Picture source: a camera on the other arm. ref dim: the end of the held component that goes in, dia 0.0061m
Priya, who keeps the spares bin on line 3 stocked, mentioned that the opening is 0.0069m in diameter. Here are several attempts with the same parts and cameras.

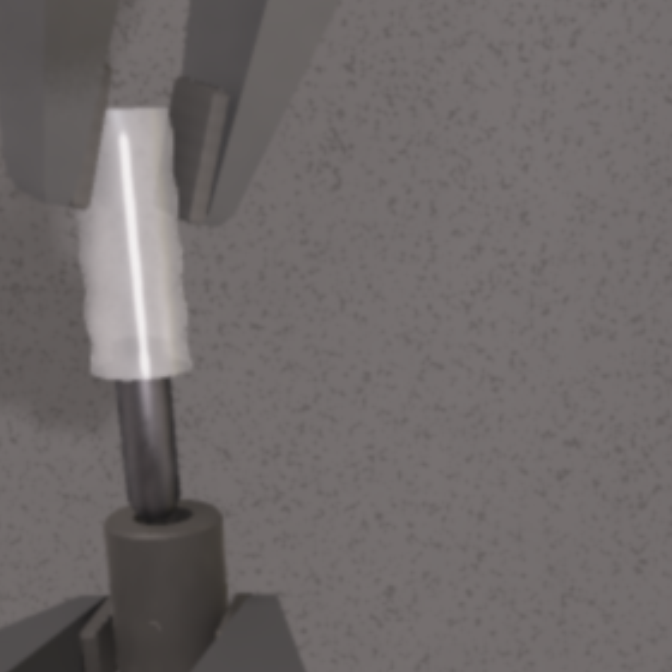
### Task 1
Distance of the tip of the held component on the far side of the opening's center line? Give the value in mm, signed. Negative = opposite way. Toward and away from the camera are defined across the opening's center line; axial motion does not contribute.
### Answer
-1.4

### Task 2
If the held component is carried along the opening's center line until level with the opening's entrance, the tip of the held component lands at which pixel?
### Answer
(156, 520)

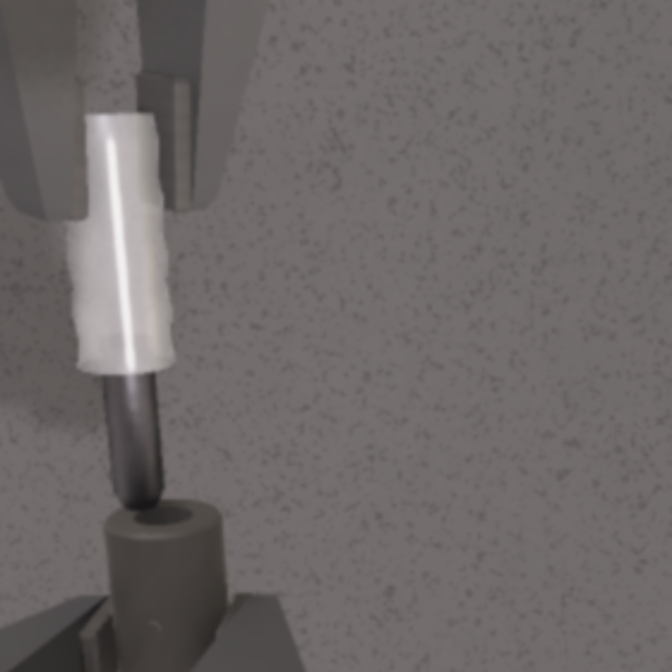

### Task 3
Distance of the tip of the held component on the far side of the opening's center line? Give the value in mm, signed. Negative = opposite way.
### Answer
4.0

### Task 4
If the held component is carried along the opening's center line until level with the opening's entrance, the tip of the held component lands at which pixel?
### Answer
(140, 507)

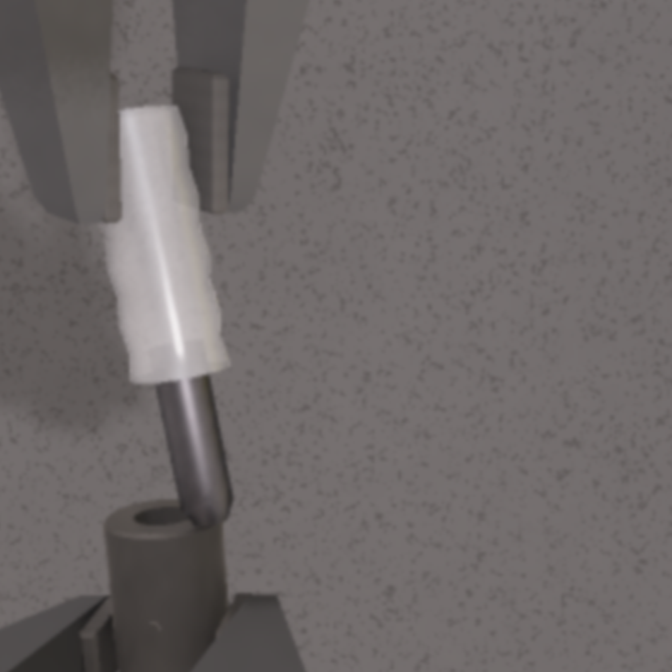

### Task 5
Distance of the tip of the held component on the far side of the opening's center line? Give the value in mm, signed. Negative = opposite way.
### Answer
-5.6

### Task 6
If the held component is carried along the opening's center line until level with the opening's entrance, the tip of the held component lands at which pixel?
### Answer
(211, 527)

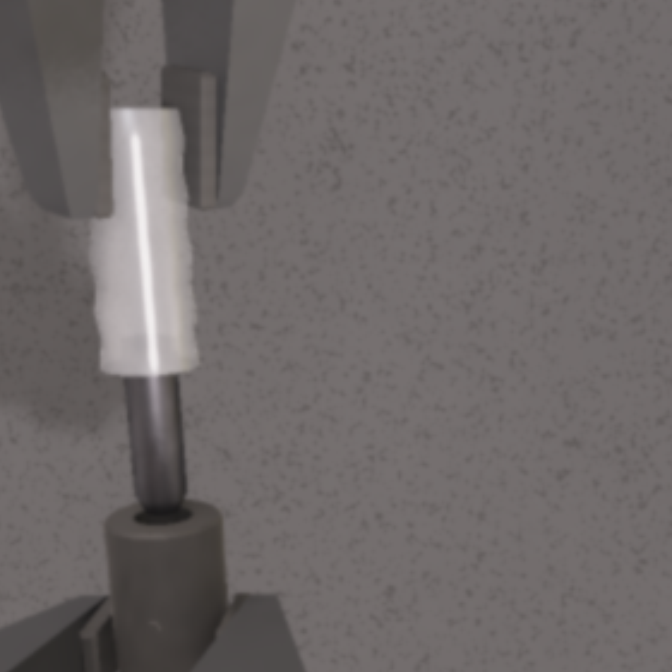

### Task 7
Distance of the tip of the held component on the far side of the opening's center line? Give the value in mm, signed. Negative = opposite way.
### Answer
0.0

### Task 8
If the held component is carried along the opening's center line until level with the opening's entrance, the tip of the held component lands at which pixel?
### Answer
(163, 515)

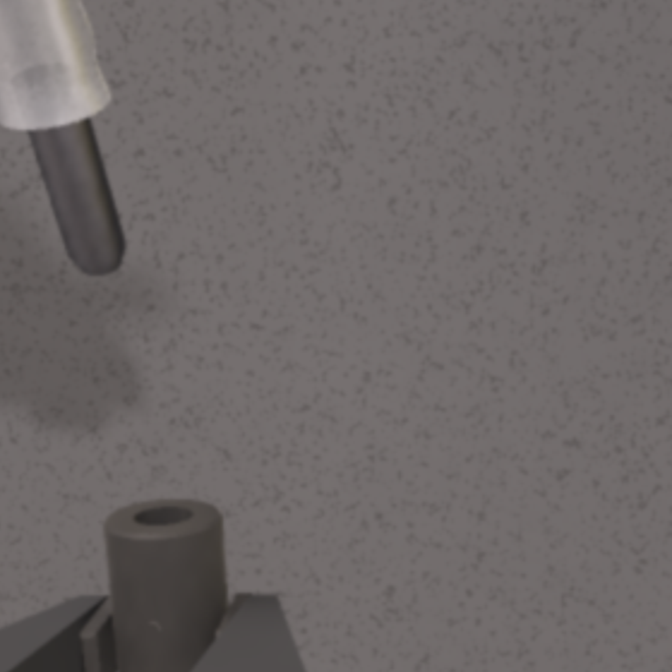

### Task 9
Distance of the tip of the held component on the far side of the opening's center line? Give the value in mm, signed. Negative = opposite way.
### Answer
-5.8

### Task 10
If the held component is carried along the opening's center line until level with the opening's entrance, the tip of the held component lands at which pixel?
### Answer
(128, 535)
